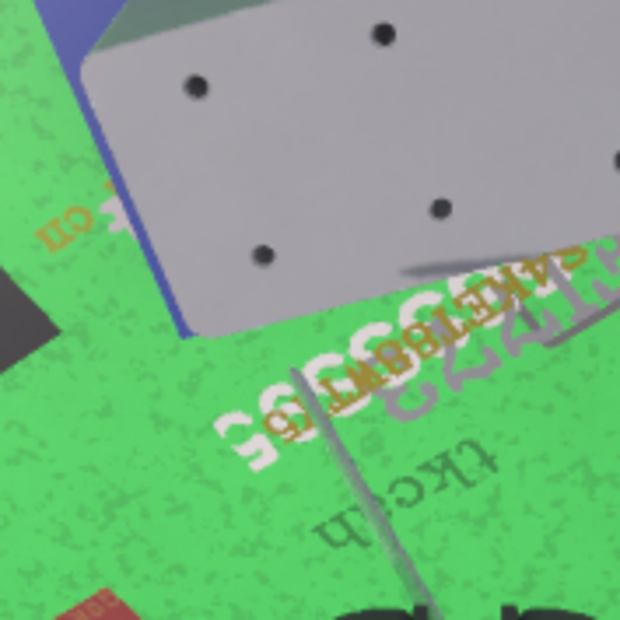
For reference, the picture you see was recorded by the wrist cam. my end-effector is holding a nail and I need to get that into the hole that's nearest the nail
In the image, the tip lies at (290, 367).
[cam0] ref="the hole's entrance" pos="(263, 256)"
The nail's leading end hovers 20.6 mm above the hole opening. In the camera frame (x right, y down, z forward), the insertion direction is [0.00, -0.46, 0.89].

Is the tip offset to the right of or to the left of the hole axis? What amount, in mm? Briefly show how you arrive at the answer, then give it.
Tip at (290, 367), hole at (263, 256)
Gap along the axis ≈ 20.6 mm
Pushed straight in, it lands at (307, 287)
Its miss has a component of 49.5 px to the right
Scale that way ≈ 7.6 px/mm
Offset = 49.5 / 7.6 = 6.5 mm
Answer: Right, 6.5 mm
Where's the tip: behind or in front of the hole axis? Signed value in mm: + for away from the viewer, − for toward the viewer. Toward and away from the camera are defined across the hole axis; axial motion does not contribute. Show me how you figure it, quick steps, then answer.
Tip at (290, 367), hole at (263, 256)
Gap along the axis ≈ 20.6 mm
Pushed straight in, it lands at (307, 287)
Its miss has a component of 19.5 px away from the viewer
Scale that way ≈ 6.66 px/mm
Offset = 19.5 / 6.66 = 2.9 mm
Answer: +2.9
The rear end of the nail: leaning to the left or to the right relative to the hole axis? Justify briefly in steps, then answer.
Tip at (290, 367)
30 mm back along its center line: (369, 505)
If it were straight, that would be at (258, 519)
The difference has a component of 104.3 px to the right
At about 9.77 px/mm, that's 104.3 / 9.77 = 10.7 mm
Its rear end leans asin(10.7 / 30) = 21° that way, so its tip points to the left
Answer: Right
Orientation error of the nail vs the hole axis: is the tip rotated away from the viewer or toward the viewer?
Away
